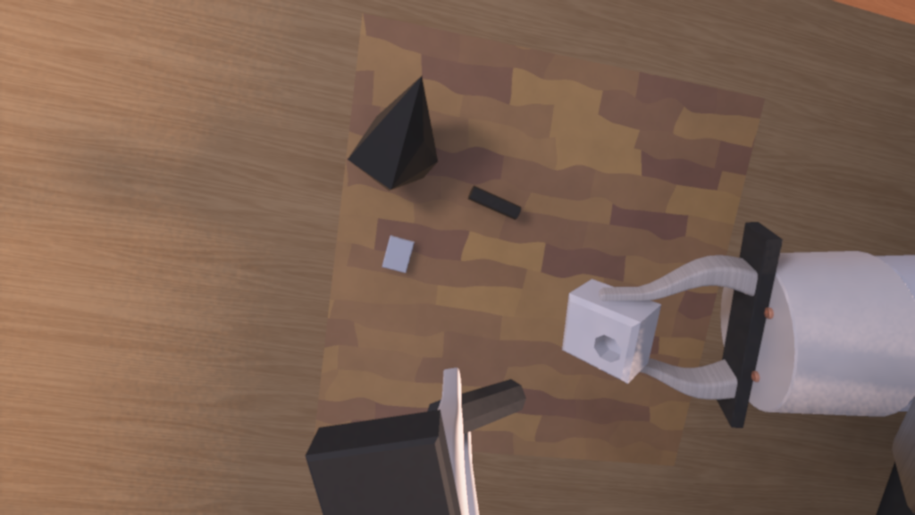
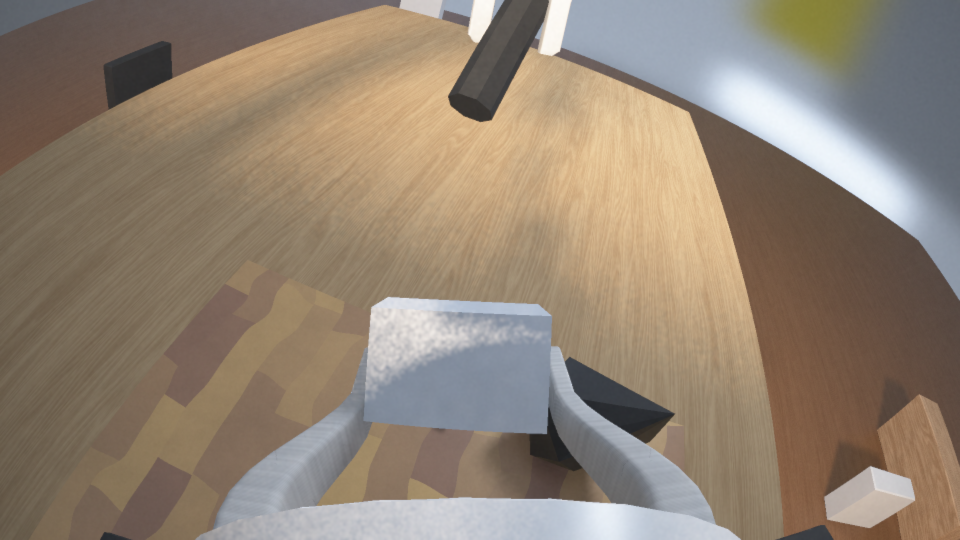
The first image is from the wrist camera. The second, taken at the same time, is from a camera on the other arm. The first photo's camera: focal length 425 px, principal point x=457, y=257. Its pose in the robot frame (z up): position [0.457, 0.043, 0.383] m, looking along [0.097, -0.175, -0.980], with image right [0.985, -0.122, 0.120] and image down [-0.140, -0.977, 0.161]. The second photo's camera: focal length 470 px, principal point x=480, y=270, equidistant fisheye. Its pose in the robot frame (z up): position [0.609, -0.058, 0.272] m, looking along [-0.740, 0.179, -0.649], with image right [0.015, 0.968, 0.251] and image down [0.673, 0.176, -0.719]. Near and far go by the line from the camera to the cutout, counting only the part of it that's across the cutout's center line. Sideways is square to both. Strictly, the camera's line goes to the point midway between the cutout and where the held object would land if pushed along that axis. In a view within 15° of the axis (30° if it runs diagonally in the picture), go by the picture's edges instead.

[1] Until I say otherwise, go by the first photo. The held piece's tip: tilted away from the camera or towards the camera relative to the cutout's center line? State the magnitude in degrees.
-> Away, 20 degrees
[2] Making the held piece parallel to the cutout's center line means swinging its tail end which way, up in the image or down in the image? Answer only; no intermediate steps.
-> Down
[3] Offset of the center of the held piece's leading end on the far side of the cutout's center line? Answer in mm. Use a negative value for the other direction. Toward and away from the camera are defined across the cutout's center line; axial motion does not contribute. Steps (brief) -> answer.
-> The first photo: tip at x=511, y=395, cutout at x=607, y=348
The second photo: tip at x=469, y=108, cutout at x=456, y=306
Let g be the gap along the axis, d the offset away from the first photo's camera, and s the offset downward in the first photo
s ≈ -9.8 mm
In the first photo it looks 41.7 mm out along the axis: 0.65 g + 0.76 d + 0.03 s = 41.7
In the second photo it looks 53.7 mm out along the axis: 0.99 g - 0.08 d + 0.1 s = 53.7
Solving: g = 55.8 mm, d = 7.5 mm
Final answer: 7.5
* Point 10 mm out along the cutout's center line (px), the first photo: x=596, y=357
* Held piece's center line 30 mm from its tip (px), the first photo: x=466, y=412
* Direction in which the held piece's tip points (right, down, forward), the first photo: [0.64, 0.06, 0.77]
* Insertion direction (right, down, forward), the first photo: [0.72, -0.29, 0.63]
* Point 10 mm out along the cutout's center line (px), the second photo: x=459, y=260
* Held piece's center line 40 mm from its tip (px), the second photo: x=525, y=8
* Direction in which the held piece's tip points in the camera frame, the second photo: [-0.42, 0.90, -0.13]
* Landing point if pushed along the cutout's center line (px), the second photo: x=455, y=313
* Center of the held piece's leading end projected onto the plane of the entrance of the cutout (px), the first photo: x=583, y=340
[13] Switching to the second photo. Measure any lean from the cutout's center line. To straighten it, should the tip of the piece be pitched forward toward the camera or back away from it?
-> The tip should be pitched forward toward the camera.
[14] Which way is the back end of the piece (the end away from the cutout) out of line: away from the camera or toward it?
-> Toward it
